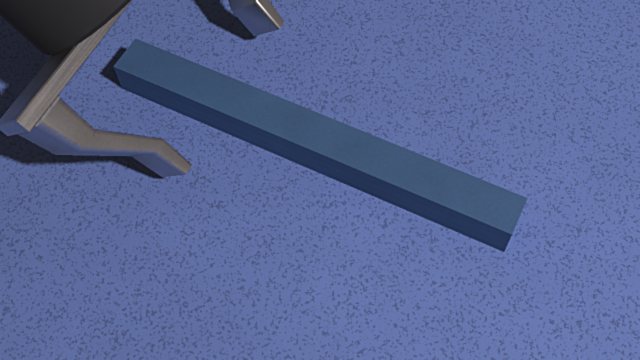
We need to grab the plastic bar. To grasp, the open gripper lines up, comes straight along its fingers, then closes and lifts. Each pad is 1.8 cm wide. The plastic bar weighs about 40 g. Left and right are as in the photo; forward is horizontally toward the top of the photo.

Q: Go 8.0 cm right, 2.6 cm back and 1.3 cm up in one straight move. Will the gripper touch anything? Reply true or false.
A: false
